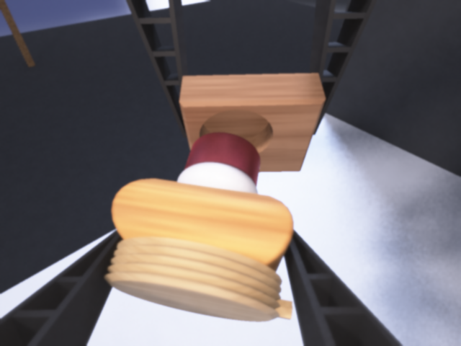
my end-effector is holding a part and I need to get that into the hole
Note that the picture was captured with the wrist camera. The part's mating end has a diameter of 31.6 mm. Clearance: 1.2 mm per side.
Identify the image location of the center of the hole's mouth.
[236, 136]

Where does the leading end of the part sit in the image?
[226, 154]

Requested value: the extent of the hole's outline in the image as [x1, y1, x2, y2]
[199, 109, 273, 158]

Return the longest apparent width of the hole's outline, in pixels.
74 px

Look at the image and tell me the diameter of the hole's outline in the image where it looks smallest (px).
48 px

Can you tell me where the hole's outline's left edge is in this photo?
[199, 137]

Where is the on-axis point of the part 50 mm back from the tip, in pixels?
[200, 264]

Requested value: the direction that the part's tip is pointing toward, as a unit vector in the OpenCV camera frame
[0.18, -0.82, 0.54]

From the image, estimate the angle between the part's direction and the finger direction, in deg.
35 deg

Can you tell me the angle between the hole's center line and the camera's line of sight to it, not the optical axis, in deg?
49 deg

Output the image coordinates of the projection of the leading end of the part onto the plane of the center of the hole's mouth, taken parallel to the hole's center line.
[226, 140]

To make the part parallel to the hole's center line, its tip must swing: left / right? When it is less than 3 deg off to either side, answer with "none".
left

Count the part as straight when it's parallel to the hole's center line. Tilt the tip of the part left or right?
Left

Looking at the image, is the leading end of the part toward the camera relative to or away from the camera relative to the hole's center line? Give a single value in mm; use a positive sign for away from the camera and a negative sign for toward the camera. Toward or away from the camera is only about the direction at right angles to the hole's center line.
3
